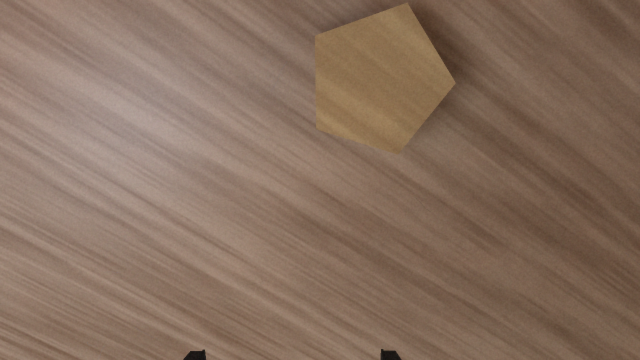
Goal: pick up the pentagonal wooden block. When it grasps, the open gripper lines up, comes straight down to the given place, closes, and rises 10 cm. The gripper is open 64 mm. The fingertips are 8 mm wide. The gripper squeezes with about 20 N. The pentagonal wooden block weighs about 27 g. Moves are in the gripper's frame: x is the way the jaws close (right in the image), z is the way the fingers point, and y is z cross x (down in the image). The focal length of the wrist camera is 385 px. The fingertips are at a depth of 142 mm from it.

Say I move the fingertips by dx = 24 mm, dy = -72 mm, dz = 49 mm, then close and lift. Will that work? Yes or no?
No

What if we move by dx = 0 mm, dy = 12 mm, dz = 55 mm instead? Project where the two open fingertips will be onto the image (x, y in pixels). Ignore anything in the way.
(238, 293) and (363, 293)

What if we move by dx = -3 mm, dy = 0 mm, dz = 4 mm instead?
(200, 349) and (370, 348)

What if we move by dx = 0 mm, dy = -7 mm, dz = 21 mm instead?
(218, 305) and (373, 304)
